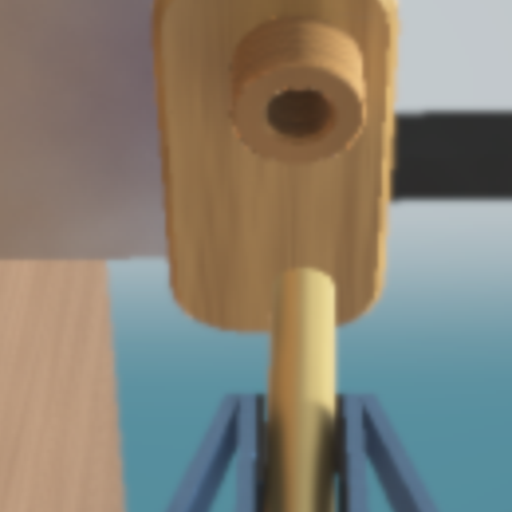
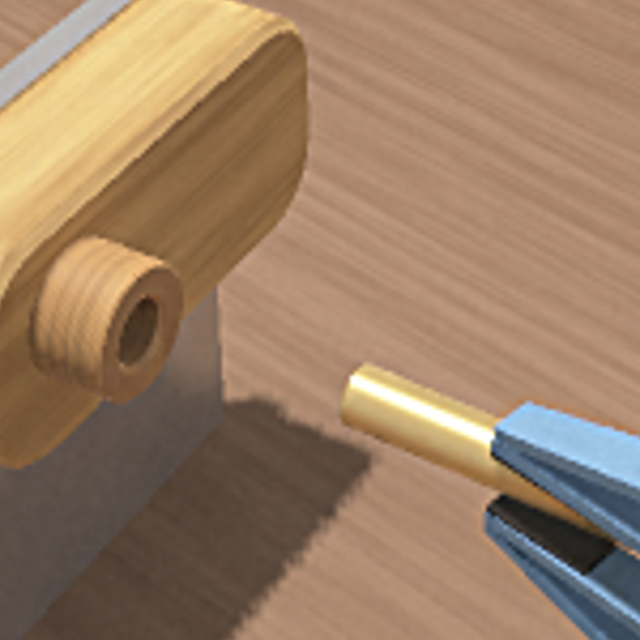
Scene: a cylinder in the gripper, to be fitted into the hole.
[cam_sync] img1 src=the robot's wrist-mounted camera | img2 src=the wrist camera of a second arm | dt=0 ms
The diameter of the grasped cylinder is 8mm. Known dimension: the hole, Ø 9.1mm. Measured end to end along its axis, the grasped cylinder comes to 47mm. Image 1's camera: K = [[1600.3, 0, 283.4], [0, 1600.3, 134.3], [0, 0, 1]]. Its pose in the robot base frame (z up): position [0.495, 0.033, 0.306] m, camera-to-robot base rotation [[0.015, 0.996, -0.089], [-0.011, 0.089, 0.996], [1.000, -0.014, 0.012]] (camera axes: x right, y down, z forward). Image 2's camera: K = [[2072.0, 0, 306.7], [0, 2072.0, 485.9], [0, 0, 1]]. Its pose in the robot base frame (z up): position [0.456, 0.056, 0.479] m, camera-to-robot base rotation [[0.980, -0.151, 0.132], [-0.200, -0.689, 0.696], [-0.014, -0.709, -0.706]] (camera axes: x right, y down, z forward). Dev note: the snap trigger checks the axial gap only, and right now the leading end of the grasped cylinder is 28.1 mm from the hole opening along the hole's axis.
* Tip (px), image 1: (303, 286)
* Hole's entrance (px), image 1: (298, 116)
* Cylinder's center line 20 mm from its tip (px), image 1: (301, 412)
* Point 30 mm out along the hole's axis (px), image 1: (304, 276)
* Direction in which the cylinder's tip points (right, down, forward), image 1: [0.02, -0.67, 0.74]
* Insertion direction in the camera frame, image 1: [-0.02, -0.67, 0.74]
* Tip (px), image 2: (353, 392)
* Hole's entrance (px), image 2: (142, 334)
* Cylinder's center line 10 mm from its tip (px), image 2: (425, 423)
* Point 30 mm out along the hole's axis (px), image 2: (350, 417)
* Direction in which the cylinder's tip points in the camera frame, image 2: [-0.86, -0.38, 0.35]
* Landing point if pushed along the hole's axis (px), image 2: (160, 316)
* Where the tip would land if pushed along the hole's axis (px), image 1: (297, 138)
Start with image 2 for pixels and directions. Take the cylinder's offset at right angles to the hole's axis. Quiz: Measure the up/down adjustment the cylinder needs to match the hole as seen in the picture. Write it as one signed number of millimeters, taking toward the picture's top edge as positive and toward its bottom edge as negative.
-3 mm
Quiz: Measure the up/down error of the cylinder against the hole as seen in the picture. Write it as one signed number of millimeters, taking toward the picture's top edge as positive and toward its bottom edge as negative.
+3 mm
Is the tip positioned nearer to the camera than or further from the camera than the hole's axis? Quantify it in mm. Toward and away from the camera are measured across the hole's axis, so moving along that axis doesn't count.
3 mm further
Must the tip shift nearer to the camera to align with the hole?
Yes
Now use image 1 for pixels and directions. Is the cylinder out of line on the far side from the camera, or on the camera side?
On the far side from the camera, 4 mm.
